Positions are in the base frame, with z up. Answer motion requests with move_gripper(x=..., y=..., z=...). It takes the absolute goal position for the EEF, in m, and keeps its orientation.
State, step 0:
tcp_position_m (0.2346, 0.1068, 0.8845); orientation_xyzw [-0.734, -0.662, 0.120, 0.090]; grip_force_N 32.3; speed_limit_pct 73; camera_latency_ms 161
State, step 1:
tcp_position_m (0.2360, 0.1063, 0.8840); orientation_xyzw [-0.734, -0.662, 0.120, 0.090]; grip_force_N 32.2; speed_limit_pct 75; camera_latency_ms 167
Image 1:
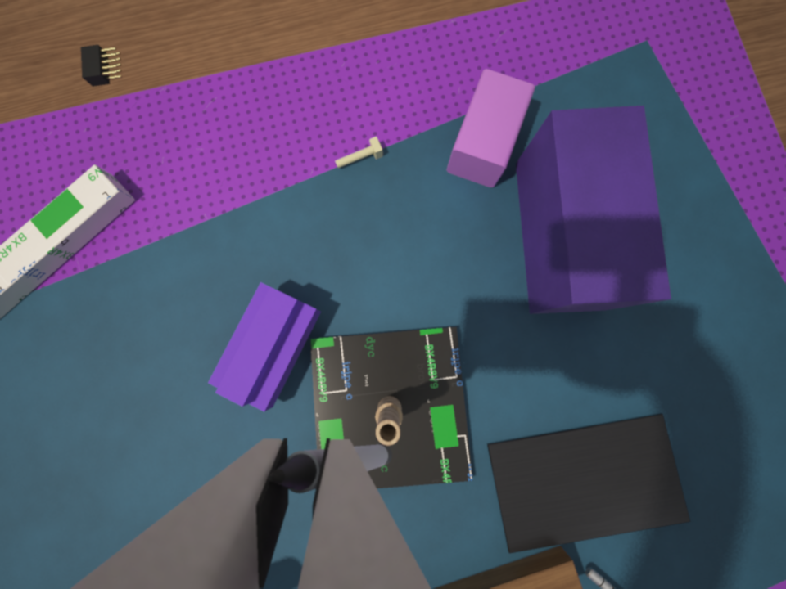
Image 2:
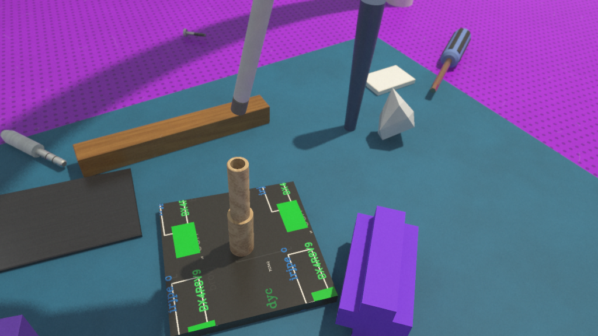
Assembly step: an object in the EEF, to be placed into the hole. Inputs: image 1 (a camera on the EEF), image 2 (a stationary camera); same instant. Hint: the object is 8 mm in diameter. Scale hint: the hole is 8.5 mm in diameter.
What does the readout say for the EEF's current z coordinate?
0.8840
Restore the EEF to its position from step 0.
move_gripper(x=0.2346, y=0.1068, z=0.8845)
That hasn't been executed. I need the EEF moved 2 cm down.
move_gripper(x=0.2360, y=0.1063, z=0.8640)
